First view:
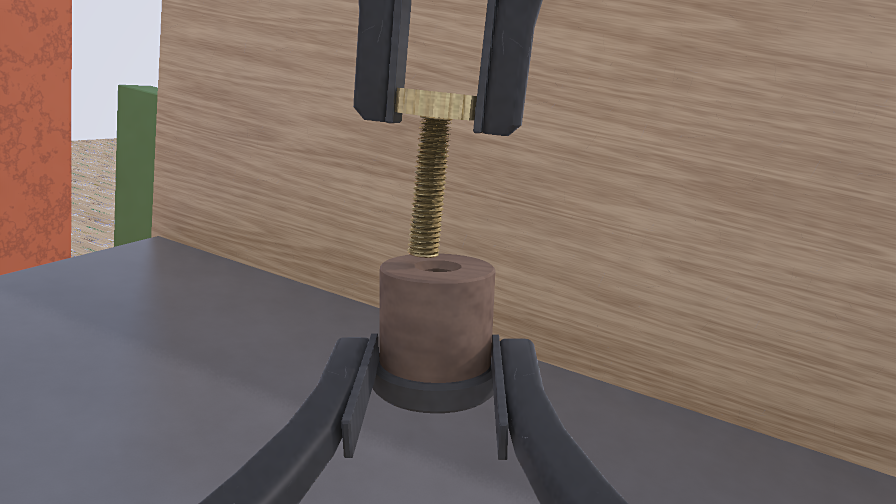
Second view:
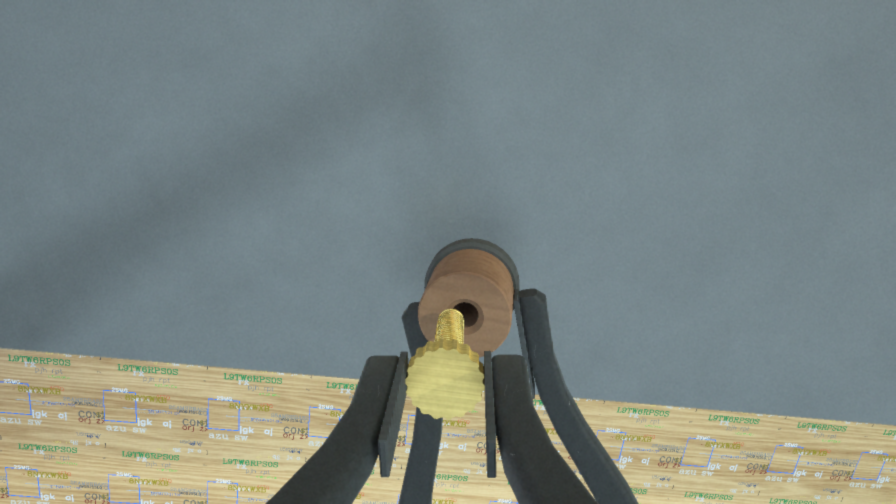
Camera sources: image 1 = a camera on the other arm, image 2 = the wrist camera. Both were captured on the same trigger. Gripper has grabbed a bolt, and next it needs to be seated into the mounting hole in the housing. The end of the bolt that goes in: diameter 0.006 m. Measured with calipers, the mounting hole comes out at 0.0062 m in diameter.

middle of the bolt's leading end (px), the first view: (423, 253)
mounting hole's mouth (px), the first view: (437, 265)
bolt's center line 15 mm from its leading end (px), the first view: (430, 173)
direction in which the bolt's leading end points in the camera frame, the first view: [-0.10, 0.96, 0.26]
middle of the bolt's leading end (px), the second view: (450, 320)
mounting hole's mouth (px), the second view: (464, 317)
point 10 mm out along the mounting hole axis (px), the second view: (460, 335)
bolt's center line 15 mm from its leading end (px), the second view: (448, 350)
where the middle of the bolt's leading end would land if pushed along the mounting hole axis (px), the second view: (451, 317)
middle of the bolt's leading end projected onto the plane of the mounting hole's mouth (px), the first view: (422, 264)
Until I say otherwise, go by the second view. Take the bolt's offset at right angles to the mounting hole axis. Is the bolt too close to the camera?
No.
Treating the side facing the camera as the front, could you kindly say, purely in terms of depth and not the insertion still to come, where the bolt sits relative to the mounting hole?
Behind it
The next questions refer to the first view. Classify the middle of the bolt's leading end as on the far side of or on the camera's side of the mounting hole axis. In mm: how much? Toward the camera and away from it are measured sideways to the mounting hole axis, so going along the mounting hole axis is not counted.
1 mm to the far side
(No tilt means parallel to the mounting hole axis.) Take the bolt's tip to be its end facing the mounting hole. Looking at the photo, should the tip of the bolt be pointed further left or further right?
It should be pointed further right.
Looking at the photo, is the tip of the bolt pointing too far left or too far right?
It's pointing too far left.
